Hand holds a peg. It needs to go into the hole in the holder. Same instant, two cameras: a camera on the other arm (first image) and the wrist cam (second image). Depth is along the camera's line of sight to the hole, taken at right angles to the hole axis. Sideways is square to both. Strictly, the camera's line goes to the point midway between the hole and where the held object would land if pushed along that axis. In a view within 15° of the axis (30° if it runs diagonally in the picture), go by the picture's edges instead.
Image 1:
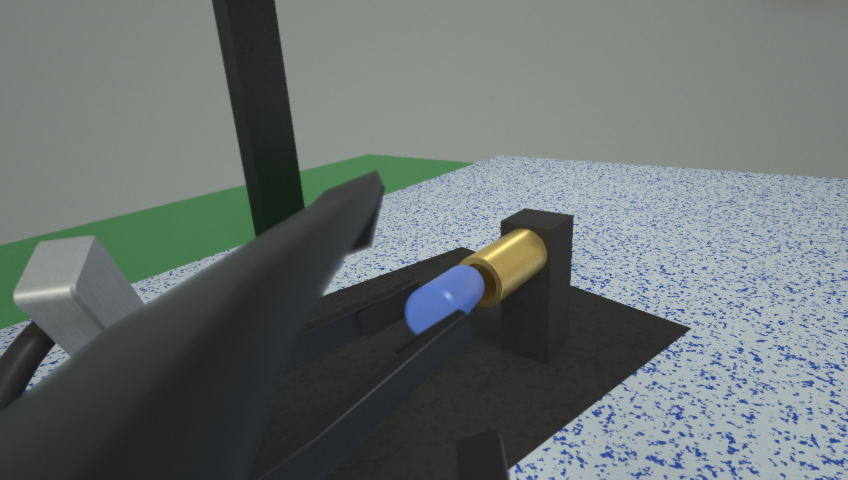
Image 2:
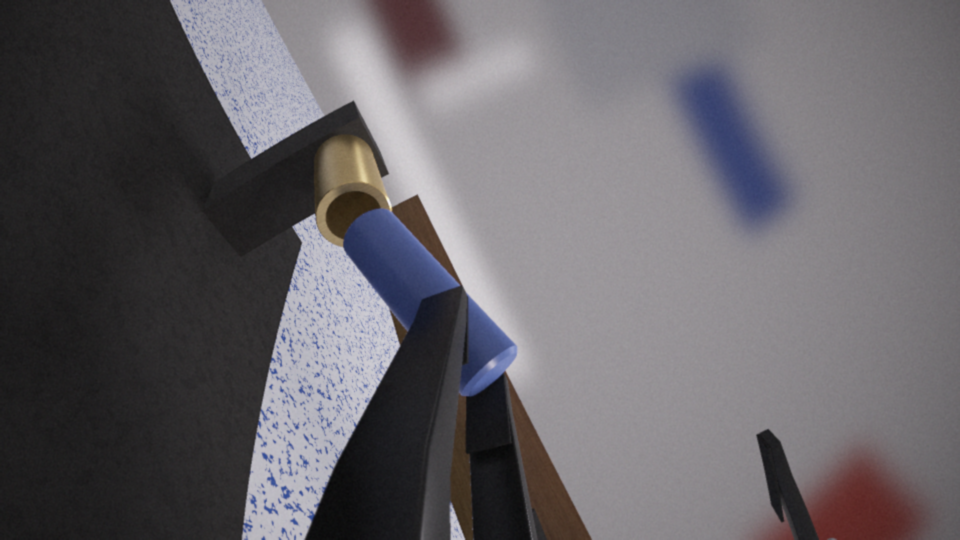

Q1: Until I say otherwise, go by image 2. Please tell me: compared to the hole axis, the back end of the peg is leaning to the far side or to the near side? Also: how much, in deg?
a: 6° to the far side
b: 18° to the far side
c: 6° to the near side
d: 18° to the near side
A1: b

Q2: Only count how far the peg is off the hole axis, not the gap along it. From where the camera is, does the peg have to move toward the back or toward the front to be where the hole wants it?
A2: back

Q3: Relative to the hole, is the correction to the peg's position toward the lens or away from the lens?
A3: Away from the lens

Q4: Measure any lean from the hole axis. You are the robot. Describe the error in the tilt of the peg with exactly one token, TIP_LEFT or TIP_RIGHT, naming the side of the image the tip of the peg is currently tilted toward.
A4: TIP_LEFT

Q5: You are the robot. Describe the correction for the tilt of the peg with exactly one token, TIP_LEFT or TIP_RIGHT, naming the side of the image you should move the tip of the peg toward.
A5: TIP_RIGHT

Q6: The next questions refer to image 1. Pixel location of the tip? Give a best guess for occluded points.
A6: (463, 285)

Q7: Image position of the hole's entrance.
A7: (478, 282)

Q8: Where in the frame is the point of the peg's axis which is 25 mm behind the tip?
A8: (455, 293)

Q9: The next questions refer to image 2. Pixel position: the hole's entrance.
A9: (353, 216)

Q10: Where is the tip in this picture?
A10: (367, 230)

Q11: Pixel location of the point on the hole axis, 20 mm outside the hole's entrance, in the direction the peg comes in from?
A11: (358, 241)

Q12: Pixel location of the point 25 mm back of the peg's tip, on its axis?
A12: (402, 271)

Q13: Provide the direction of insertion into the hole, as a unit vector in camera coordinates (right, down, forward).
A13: [-0.32, -0.59, 0.74]

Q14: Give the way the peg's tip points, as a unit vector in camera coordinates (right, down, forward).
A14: [-0.64, -0.66, 0.39]

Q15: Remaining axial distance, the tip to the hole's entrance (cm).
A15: 1.59 cm

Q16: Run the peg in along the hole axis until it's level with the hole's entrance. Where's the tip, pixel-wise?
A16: (362, 211)

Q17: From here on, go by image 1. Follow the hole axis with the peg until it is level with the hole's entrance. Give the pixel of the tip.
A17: (478, 275)
